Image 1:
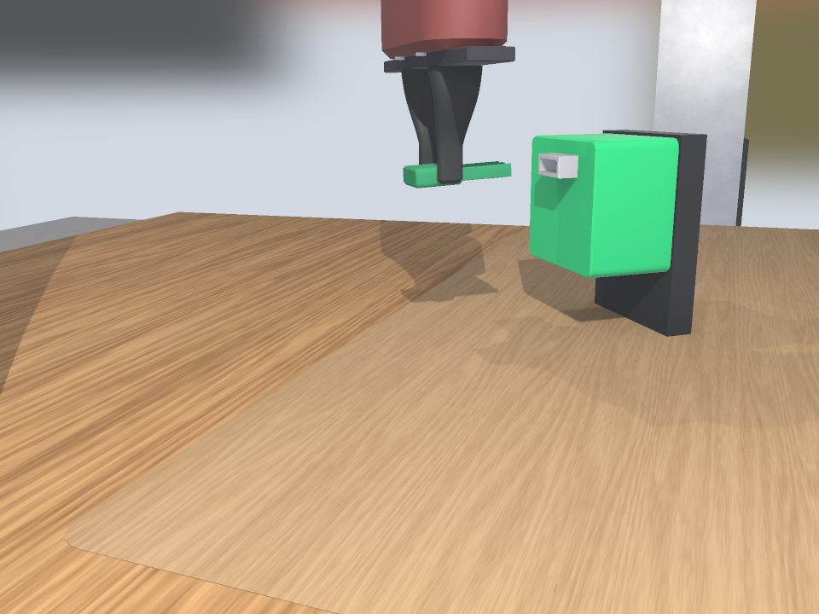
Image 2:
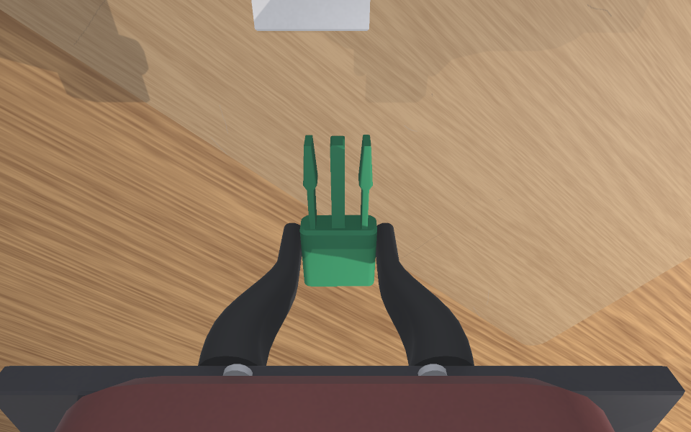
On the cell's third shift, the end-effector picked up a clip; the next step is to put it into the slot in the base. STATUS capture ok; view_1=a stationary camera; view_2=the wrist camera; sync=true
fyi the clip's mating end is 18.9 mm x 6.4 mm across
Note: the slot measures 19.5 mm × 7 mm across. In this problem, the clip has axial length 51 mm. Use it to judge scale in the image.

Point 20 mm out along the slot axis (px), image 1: x=513, y=167
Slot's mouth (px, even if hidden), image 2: x=313, y=26
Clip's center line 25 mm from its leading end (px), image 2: x=338, y=217
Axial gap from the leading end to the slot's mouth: 27 mm

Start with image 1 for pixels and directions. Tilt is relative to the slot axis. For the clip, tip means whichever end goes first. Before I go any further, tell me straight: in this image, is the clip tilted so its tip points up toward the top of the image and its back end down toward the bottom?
Yes

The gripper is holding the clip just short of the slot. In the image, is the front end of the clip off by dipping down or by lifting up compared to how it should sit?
up
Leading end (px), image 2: x=337, y=140
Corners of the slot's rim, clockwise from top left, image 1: x=539, y=157, x=557, y=160, x=556, y=174, x=539, y=171
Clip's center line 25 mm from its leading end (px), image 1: x=458, y=172
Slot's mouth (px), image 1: x=548, y=165

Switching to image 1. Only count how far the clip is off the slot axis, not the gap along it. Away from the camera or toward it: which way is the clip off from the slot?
toward

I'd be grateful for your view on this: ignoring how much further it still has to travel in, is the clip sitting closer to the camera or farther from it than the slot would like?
closer
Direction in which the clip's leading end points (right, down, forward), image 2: [0.00, -0.80, -0.60]
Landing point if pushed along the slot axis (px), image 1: x=552, y=166
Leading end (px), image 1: x=504, y=168
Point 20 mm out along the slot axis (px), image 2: x=317, y=113
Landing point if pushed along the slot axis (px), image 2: x=336, y=26
